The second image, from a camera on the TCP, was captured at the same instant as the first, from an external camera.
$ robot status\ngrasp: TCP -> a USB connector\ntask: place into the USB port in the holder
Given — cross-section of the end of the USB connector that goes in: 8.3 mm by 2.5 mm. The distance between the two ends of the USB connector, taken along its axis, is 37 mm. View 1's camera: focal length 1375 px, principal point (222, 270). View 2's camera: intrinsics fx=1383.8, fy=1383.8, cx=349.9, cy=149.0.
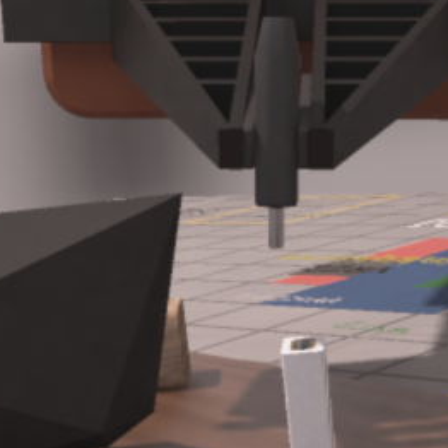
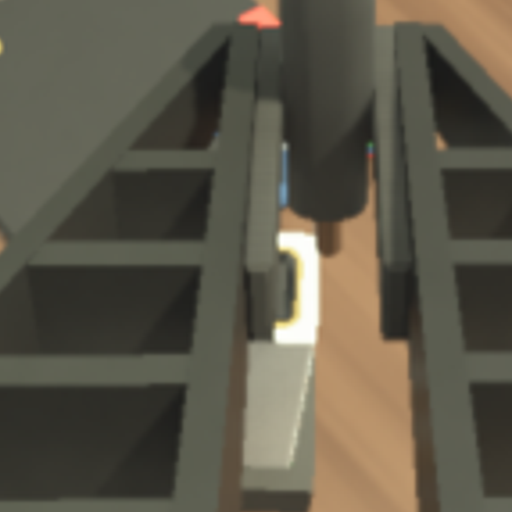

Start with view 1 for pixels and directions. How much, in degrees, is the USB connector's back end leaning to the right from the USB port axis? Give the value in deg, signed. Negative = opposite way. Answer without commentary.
6.2
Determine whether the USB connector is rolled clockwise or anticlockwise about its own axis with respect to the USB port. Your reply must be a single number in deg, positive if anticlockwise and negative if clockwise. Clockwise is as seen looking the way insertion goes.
0.4
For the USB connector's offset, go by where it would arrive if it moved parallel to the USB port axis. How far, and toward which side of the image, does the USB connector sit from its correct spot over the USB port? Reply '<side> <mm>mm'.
left 2.7mm
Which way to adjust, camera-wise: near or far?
Near.
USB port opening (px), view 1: (303, 344)
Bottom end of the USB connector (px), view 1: (276, 246)
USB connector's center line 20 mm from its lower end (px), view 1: (277, 125)
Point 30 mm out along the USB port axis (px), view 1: (284, 164)
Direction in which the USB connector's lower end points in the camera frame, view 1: [0.00, 0.99, 0.15]
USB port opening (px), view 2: (282, 286)
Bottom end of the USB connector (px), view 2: (327, 220)
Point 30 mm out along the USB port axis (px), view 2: (311, 96)
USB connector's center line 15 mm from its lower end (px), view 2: (327, 115)
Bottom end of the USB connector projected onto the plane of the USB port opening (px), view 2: (310, 313)
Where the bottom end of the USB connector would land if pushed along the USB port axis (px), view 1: (286, 342)
